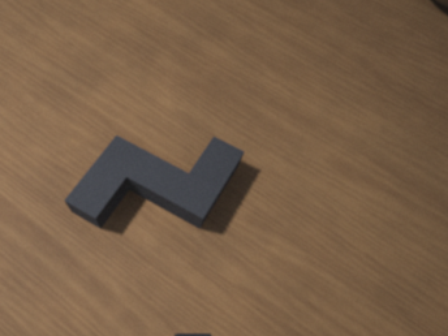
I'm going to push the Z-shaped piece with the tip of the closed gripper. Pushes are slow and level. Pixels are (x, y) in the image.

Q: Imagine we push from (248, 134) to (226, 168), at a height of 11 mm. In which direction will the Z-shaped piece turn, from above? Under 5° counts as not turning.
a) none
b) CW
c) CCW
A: b
